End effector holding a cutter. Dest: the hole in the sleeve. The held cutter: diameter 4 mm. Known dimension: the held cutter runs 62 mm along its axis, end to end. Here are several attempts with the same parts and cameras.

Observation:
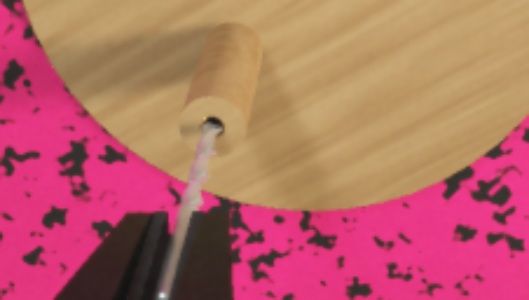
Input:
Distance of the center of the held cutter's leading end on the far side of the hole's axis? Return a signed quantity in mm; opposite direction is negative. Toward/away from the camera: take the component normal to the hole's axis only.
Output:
0.0
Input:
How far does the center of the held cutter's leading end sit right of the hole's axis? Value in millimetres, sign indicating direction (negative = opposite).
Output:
0.0
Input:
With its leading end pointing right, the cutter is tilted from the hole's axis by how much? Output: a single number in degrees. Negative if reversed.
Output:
0.0
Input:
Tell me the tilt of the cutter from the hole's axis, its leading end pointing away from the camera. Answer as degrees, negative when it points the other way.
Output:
0.0
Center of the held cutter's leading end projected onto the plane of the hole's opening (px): (212, 127)
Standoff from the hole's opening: 0.2 mm

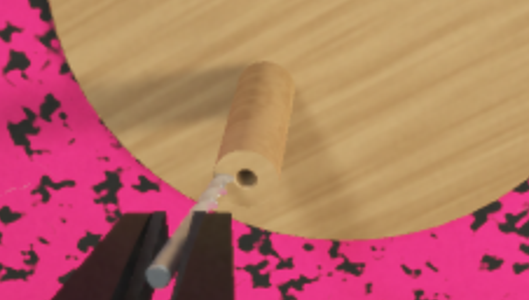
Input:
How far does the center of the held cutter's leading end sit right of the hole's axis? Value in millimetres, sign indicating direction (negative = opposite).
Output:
-4.1
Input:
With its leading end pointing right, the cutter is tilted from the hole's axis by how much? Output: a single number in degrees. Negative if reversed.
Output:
+5.3
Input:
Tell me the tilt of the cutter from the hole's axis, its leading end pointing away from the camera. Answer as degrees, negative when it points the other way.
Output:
+16.4
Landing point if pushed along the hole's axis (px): (225, 176)
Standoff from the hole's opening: 0.5 mm

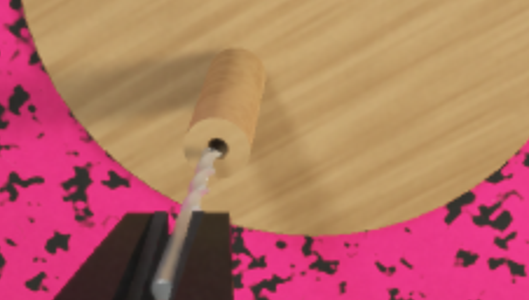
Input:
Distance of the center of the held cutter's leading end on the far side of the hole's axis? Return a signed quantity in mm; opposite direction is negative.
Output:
+1.0
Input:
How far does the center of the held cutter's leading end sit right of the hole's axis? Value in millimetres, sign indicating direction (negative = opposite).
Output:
-0.7
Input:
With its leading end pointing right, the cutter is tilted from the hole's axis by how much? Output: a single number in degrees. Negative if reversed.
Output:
+1.3
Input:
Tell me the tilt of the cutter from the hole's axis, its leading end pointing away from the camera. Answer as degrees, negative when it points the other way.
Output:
+5.0
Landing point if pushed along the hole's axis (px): (212, 152)
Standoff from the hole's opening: 0.2 mm
